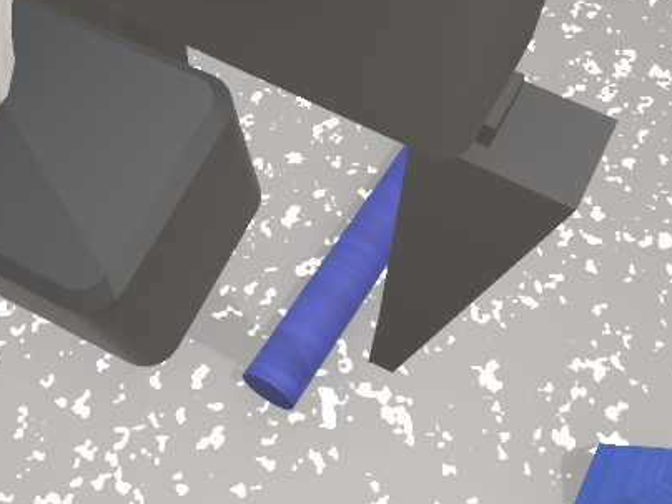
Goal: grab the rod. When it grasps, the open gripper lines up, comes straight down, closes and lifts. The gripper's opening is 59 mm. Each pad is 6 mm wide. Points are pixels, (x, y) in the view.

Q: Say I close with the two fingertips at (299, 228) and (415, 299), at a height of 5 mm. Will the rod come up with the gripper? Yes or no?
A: Yes
